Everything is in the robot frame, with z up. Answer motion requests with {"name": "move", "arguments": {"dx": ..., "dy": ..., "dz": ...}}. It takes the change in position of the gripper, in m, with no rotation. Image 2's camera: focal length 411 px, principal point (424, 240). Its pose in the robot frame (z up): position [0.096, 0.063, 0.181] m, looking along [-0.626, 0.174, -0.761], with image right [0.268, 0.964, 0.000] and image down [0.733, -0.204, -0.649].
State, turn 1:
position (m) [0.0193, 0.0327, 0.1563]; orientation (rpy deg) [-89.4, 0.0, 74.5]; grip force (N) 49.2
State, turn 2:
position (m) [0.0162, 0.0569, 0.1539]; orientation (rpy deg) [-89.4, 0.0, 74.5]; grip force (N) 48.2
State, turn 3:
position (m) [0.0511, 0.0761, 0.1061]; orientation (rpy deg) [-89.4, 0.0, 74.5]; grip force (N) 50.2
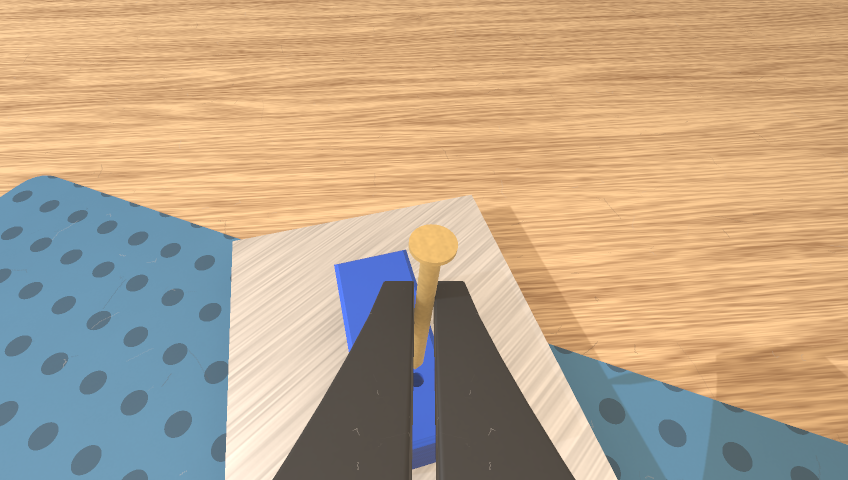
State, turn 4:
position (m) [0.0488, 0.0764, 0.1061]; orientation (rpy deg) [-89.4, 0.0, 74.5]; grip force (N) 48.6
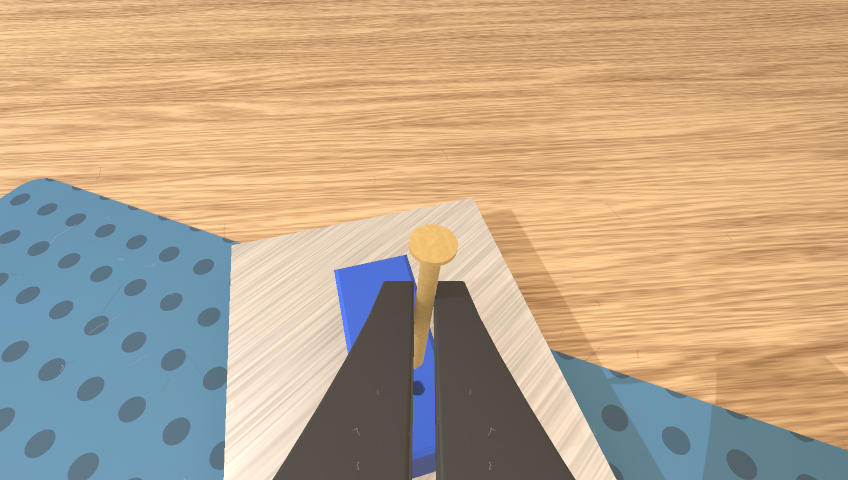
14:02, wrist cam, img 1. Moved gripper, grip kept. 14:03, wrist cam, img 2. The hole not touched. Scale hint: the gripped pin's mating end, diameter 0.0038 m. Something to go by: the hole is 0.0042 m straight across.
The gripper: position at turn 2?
[0.0162, 0.0569, 0.1539]
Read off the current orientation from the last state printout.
[-89.4, 0.0, 74.5]
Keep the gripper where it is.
{"name": "move", "arguments": {"dx": 0.0000, "dy": 0.0000, "dz": 0.0000}}
